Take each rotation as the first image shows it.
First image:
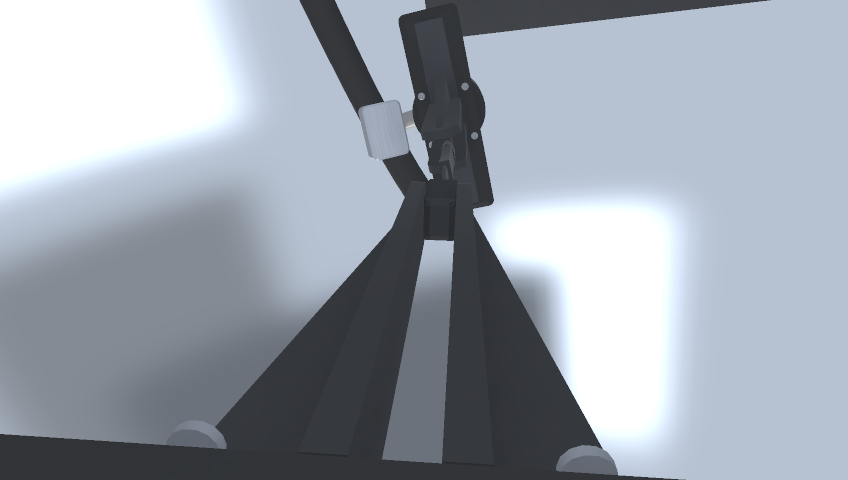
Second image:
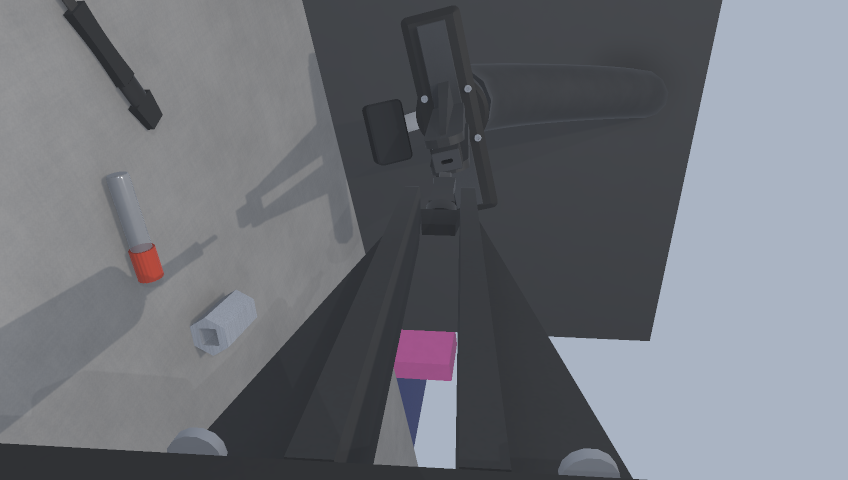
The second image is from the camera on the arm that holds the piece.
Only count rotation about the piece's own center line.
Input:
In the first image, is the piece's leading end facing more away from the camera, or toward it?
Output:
toward
